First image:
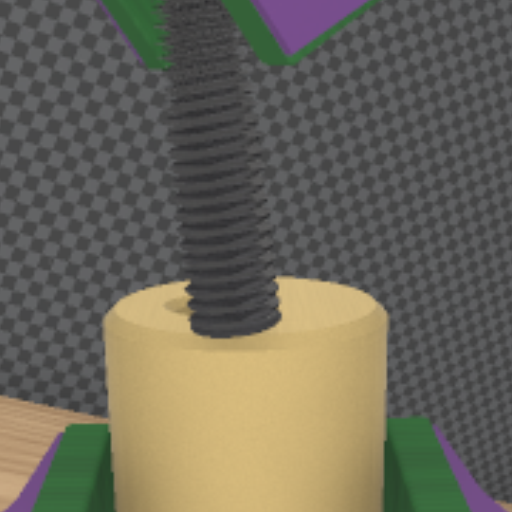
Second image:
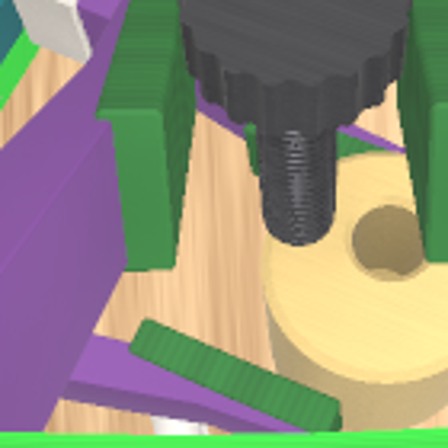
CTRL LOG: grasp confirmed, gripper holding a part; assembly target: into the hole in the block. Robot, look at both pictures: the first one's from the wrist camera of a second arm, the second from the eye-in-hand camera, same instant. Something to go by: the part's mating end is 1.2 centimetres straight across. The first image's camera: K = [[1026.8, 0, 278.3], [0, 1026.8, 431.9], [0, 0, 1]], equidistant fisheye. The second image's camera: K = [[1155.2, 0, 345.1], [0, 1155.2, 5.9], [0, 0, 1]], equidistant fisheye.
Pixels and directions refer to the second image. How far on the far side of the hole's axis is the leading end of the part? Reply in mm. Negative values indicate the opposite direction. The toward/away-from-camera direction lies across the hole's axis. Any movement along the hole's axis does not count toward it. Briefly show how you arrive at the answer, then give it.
The second image: tip at (298, 215), hole at (391, 238)
The first image: tip at (236, 324), hole at (218, 303)
Let g be the gap along the axis, d the offset away from the second image's camera, and s the offset to the right in the second image
s ≈ -15.2 mm
In the second image it looks 1.0 mm out along the axis: 0.36 g + 0.93 d + 0.1 s = 1.0
In the first image it looks -2.7 mm out along the axis: 0.98 g - 0.07 d + 0.21 s = -2.7
Solving: g = 0.7 mm, d = 2.4 mm
Answer: 2.4
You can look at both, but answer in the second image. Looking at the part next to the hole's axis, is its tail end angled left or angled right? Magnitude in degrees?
0°
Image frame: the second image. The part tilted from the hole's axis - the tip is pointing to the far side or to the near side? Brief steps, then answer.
Tip at (298, 215)
50 mm back along its center line: (295, 28)
If it were straight, that would be at (294, 63)
The difference has a component of 36.0 px to the far side
At about 6.91 px/mm, that's 36.0 / 6.91 = 5.2 mm
Its tail end leans asin(5.2 / 50) = 6° that way, so its tip points to the near side
Answer: Near side
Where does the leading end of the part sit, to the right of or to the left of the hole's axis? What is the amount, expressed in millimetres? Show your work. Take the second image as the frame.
Tip at (298, 215), hole at (391, 238)
Gap along the axis ≈ 0.7 mm
Pushed straight in, it lands at (298, 217)
Its miss has a component of 94.0 px left
Scale that way ≈ 6.18 px/mm
Offset = 94.0 / 6.18 = 15.2 mm
Answer: Left, 15.2 mm
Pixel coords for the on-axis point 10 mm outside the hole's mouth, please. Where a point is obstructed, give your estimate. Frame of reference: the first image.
(216, 233)
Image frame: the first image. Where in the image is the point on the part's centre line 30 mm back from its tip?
(207, 86)
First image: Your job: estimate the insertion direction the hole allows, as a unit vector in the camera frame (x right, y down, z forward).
[0.01, 0.94, 0.34]
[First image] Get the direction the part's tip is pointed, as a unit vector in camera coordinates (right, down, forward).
[0.10, 0.92, 0.38]
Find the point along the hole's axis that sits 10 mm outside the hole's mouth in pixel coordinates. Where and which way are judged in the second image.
(395, 215)
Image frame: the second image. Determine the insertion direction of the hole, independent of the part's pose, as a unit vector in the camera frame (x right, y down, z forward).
[-0.03, 0.54, 0.84]
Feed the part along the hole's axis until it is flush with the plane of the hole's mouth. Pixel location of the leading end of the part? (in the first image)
(236, 330)
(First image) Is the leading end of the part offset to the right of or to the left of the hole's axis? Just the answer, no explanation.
Right
